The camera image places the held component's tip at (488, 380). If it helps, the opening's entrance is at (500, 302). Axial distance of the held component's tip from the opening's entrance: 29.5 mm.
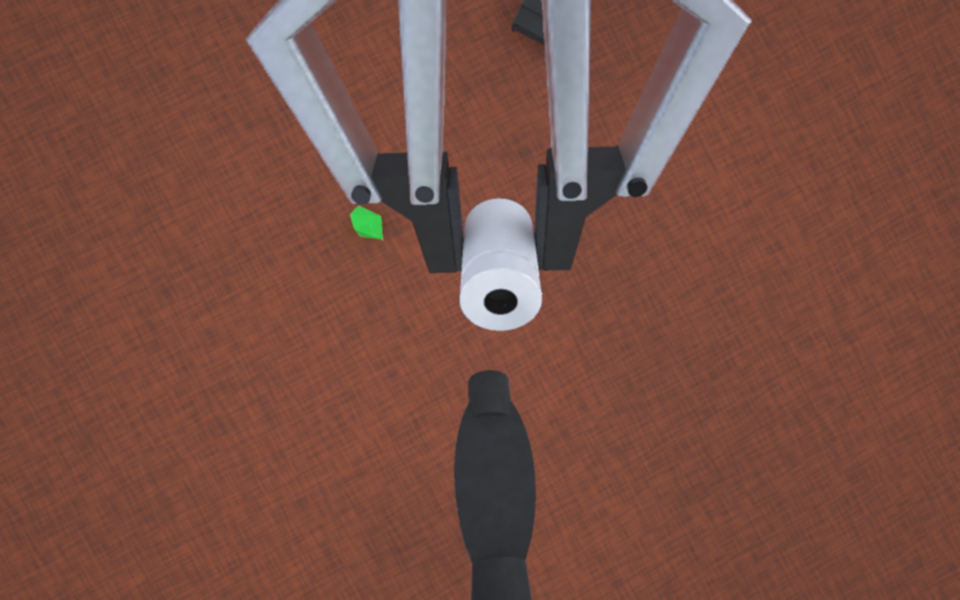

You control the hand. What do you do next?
Tilt the held component's back end 3° to the left and 10° toward the viewer, pivoting on its tip. Move the held component 2.9 mm to the right and 5.5 mm away from the viewer. Then slide it straight in.
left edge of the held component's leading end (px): (468, 381)
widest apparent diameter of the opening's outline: 34 px
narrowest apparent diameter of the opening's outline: 25 px
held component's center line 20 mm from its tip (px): (494, 485)
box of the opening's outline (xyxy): [484, 289, 517, 314]
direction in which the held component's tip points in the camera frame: [-0.05, -0.77, 0.63]
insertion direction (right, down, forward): [0.00, -0.65, 0.76]
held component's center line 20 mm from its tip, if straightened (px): (488, 475)
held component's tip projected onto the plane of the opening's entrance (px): (488, 284)
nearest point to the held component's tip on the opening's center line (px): (503, 397)
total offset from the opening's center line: 6.2 mm
